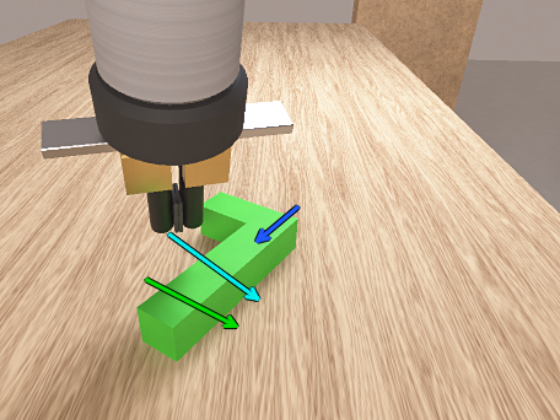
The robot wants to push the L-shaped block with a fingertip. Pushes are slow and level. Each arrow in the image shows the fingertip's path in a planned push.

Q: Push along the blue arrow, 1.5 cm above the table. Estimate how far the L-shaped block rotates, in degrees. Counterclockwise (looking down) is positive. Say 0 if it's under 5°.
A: 0
